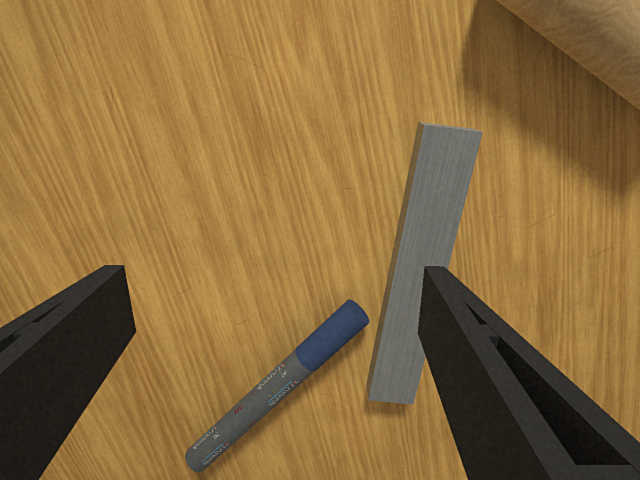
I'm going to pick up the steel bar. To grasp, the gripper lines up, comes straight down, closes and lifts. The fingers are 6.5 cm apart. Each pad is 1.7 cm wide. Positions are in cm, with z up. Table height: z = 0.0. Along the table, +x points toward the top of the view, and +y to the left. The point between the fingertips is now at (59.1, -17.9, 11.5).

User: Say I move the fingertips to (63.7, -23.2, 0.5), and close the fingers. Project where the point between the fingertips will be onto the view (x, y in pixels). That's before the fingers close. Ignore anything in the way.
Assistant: (421, 75)

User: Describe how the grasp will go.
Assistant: The fingers miss it, and close on air.

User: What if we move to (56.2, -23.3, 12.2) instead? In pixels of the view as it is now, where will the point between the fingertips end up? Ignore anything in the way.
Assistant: (508, 425)

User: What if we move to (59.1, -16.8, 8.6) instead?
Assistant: (247, 250)

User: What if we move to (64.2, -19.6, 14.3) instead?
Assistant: (375, 40)

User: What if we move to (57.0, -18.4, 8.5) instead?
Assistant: (302, 310)

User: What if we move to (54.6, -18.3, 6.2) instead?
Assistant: (305, 333)

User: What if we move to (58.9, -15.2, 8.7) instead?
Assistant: (189, 256)

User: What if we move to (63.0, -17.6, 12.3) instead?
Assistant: (243, 120)

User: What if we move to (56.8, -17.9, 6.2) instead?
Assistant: (292, 280)
